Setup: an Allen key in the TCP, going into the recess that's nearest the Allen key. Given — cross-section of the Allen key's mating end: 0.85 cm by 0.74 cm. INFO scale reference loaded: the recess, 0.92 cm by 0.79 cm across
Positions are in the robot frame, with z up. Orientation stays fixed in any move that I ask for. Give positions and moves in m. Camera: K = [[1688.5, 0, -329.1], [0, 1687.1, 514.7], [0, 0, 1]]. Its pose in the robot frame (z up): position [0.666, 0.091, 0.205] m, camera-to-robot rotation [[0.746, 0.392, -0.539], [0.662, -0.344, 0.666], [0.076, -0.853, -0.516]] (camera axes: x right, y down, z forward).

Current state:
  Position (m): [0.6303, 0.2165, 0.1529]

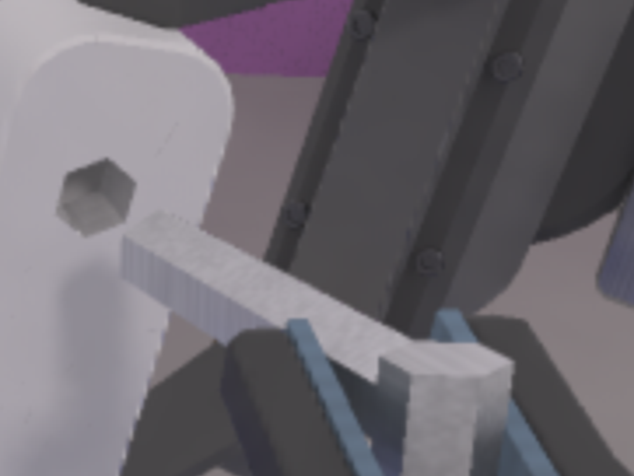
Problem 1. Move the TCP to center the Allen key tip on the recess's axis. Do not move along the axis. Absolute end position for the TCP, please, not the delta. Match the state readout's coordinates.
[0.6301, 0.2163, 0.1512]

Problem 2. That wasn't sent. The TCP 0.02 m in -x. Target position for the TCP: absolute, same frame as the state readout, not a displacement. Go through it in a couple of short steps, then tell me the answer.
Now at [0.6303, 0.2165, 0.1529]
Move by [-0.0200, 0.0000, 0.0000]
x: 0.6303 - 0.0200 = 0.6103
y: 0.2165 + 0.0000 = 0.2165
z: 0.1529 + 0.0000 = 0.1529
Answer: [0.6103, 0.2165, 0.1529]
